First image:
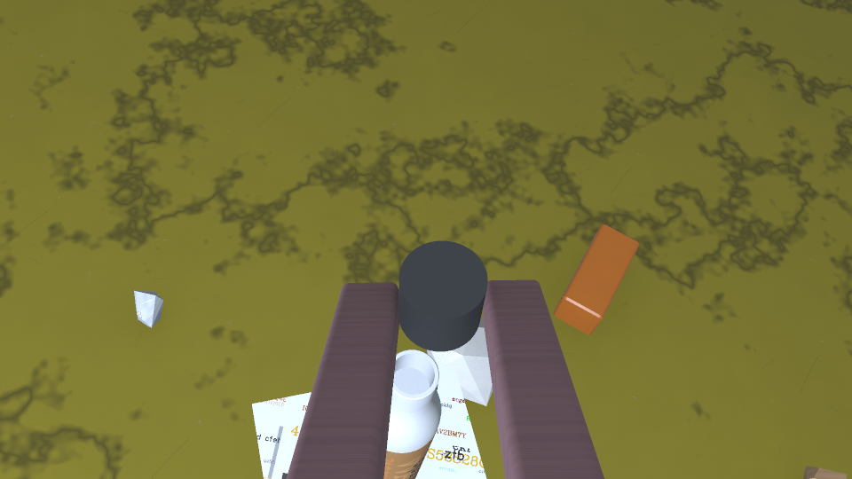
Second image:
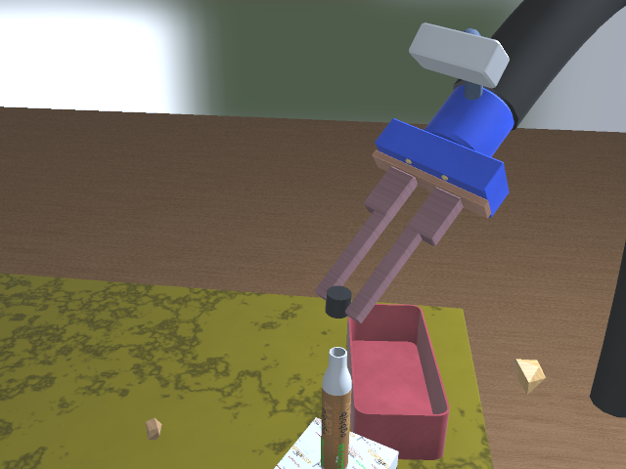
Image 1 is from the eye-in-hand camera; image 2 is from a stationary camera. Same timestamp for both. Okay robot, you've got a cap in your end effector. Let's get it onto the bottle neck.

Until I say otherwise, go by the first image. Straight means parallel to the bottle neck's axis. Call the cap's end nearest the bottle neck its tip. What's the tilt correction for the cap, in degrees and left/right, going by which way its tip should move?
5° left

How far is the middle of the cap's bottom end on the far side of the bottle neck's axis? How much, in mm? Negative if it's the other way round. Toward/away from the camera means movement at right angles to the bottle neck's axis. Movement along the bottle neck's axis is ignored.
0.8

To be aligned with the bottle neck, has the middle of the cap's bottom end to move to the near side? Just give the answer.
yes
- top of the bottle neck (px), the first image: (413, 373)
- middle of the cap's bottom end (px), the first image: (439, 314)
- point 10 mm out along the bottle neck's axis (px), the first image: (417, 359)
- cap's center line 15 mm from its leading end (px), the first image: (442, 283)
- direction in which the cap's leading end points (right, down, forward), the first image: [-0.04, 0.52, 0.85]
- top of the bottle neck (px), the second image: (338, 352)
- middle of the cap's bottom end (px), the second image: (337, 311)
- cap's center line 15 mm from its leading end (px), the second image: (339, 295)
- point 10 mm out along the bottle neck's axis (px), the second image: (338, 341)
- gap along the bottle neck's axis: 37.0 mm
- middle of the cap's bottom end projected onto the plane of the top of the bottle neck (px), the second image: (336, 351)
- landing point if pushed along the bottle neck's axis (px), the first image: (420, 373)

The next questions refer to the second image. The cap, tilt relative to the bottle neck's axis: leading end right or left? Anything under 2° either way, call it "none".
left

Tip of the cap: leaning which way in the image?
Left
